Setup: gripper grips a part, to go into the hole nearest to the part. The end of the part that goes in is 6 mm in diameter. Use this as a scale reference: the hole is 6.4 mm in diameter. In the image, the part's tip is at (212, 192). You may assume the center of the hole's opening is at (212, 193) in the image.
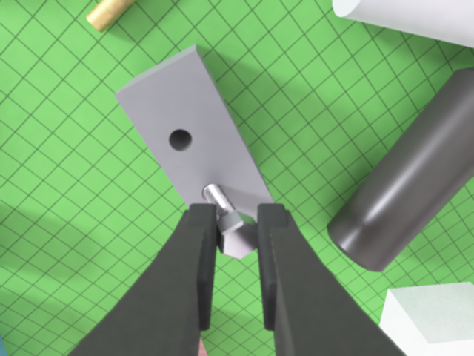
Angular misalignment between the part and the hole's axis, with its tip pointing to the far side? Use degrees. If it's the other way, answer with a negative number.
-1.4

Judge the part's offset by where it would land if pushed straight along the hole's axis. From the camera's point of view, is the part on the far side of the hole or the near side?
The near side

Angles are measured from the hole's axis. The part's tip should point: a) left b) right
b

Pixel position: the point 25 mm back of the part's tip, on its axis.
(240, 240)

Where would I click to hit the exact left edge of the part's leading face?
(203, 194)

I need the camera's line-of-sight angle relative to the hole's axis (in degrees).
27.1°

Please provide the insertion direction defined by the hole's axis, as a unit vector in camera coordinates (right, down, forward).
[-0.11, -0.41, 0.90]

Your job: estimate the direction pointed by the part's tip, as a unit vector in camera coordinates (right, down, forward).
[-0.32, -0.40, 0.86]

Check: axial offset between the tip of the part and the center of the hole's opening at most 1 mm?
yes

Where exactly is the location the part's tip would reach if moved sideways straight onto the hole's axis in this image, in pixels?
(212, 194)

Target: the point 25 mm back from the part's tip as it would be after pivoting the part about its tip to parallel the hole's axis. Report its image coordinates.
(217, 241)

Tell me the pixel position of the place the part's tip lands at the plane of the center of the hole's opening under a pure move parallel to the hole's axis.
(212, 191)

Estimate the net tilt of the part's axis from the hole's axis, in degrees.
12.0°
